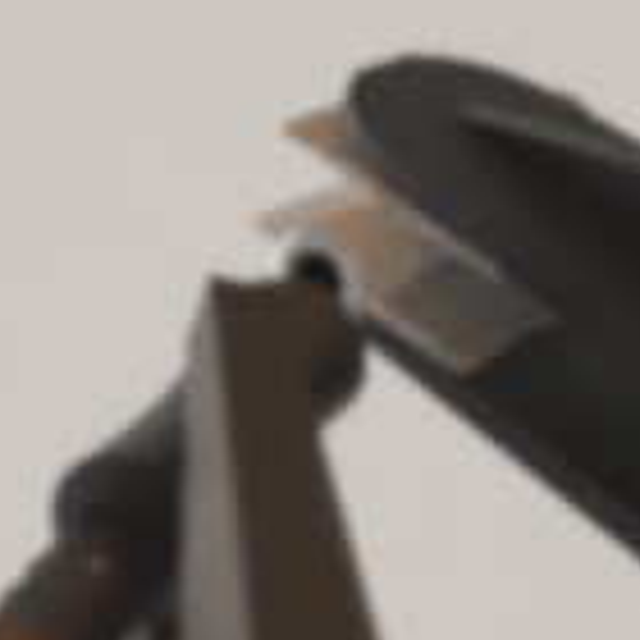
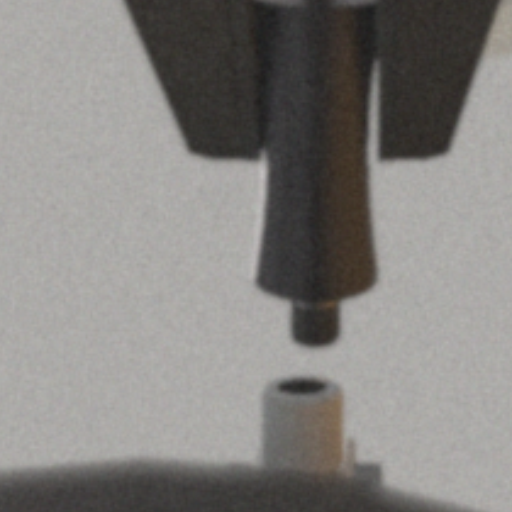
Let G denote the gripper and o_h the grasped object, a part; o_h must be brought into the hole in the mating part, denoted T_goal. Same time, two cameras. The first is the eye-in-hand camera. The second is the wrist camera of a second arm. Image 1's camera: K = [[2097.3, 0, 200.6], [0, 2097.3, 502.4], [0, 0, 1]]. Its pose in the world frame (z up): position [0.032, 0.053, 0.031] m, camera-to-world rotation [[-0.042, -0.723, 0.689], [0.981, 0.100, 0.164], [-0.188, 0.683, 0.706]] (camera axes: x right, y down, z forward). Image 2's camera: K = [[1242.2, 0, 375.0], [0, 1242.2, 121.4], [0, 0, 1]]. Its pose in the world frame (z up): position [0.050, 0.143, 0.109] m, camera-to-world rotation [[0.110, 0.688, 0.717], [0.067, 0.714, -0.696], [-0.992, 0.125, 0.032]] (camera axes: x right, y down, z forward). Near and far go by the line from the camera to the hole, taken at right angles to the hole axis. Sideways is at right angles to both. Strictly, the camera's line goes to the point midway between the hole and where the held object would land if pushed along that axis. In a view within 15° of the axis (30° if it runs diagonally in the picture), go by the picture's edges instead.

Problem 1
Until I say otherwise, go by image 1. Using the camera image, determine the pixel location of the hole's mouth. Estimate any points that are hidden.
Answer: (316, 279)
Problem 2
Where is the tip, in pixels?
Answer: (321, 315)
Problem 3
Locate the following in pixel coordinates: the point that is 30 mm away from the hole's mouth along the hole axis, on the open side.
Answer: (47, 442)
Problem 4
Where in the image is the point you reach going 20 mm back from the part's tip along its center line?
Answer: (204, 454)
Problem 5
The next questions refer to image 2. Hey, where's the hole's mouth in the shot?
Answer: (301, 386)
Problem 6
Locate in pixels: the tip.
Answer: (315, 337)
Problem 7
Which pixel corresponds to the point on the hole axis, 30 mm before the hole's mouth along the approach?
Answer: (299, 45)
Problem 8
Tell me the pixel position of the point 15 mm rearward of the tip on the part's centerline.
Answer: (316, 170)
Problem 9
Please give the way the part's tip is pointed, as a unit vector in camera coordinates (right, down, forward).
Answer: [-0.02, 0.95, 0.31]
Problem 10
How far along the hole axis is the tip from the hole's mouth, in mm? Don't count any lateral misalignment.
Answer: 5.5 mm
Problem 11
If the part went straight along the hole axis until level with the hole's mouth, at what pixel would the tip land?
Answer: (315, 399)
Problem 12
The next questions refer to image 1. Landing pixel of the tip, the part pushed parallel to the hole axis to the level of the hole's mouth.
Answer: (363, 288)
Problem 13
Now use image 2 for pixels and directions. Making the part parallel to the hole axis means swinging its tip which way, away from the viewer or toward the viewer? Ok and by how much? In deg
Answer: Toward, 12°
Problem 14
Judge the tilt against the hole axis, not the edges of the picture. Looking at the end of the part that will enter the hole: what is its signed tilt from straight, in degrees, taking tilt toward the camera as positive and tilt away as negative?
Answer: -12°
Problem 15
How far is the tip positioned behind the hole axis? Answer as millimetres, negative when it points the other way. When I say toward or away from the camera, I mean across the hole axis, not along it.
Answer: -3.6
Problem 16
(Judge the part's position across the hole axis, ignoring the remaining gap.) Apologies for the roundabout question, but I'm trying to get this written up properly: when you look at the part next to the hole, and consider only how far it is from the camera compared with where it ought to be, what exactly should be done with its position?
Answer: Move it farther from the camera
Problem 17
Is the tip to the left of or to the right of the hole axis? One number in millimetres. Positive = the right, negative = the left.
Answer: +1.2
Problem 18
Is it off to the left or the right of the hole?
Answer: right
